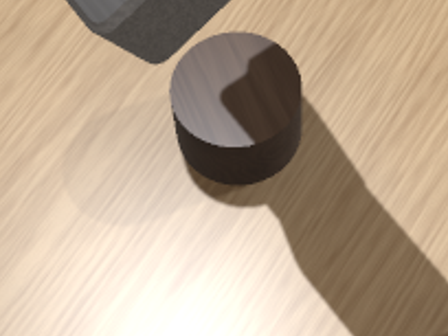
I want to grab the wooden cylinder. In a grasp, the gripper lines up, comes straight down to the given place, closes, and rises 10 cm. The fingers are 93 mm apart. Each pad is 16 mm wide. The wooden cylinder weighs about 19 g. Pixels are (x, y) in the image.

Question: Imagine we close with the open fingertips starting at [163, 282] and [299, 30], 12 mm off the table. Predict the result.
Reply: It's held firmly, and lifts cleanly.
